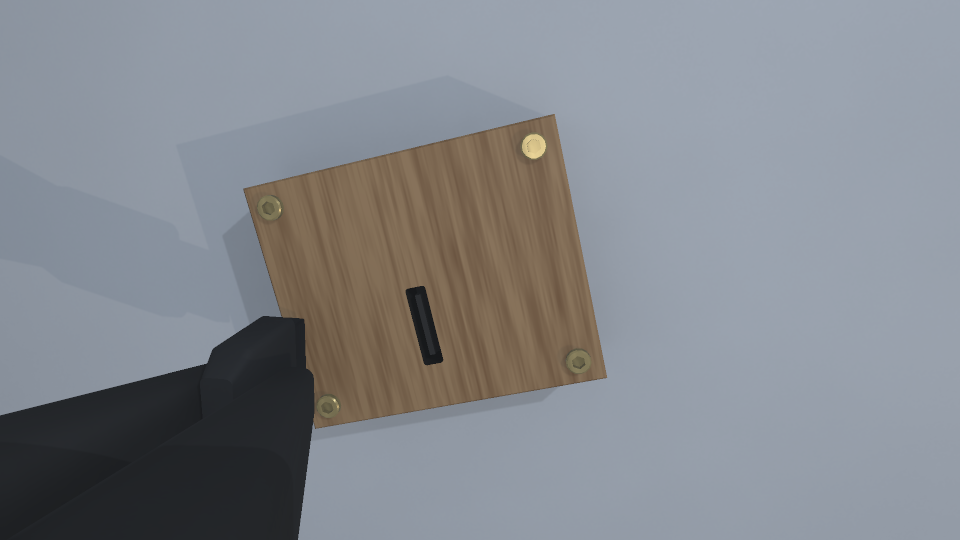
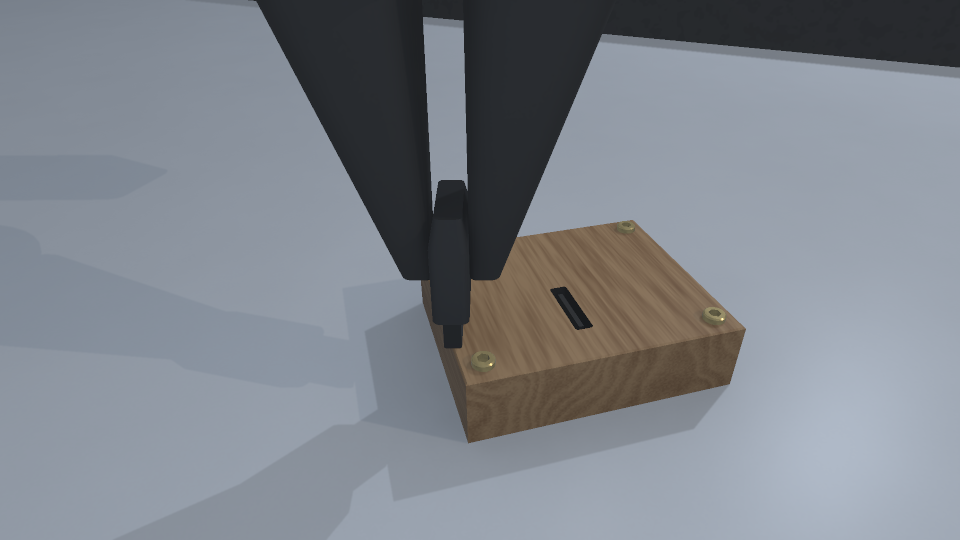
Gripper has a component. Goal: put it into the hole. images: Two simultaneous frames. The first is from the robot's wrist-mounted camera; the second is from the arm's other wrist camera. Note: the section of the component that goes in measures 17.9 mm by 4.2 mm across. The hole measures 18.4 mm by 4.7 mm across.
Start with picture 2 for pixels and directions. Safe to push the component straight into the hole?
No. Turn the component 16° counterclockwise, as seen from its rear end. Shift the component 28.8 mm right and 10.1 mm away from the camera. Then slide it straight in.
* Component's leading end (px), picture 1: [297, 354]
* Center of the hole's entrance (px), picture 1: [424, 326]
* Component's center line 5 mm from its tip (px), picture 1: [288, 362]
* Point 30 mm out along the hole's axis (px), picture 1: [390, 374]
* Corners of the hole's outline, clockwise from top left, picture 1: [404, 289], [424, 285], [444, 362], [424, 365]
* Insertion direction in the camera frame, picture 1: [0.10, -0.21, 0.97]
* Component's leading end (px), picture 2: [454, 324]
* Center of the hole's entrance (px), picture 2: [570, 307]
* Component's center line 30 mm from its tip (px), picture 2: [450, 216]
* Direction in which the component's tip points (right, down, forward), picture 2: [0.00, 0.82, 0.58]
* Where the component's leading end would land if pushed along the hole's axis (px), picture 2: [455, 329]
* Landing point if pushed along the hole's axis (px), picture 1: [300, 352]
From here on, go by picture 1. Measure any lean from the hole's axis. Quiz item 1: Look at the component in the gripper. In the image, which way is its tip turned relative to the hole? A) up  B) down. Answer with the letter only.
A
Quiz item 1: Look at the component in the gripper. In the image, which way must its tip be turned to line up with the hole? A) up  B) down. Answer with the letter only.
B
